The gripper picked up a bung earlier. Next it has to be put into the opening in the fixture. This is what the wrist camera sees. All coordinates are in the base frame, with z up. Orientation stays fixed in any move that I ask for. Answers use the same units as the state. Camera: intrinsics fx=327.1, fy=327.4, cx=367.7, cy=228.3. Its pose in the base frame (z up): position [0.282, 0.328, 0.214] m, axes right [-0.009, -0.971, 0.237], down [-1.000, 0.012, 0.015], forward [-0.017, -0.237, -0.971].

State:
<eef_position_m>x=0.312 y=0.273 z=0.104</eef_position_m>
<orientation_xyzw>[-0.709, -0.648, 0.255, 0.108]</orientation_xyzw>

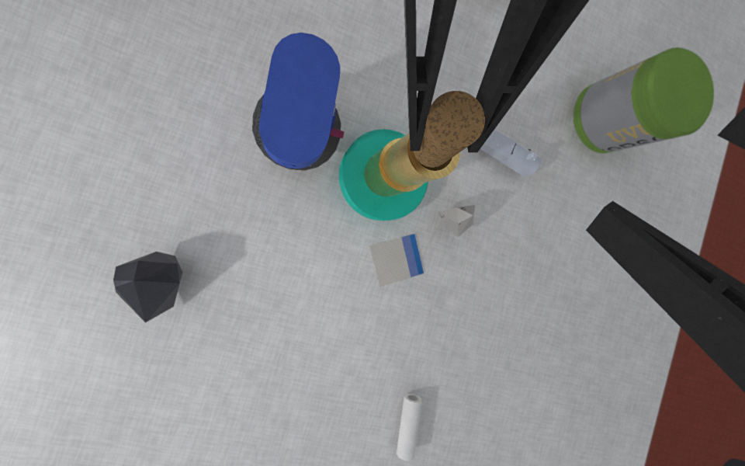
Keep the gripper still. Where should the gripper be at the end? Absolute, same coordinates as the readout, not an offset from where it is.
x=0.312 y=0.273 z=0.104

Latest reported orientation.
[-0.709, -0.648, 0.255, 0.108]
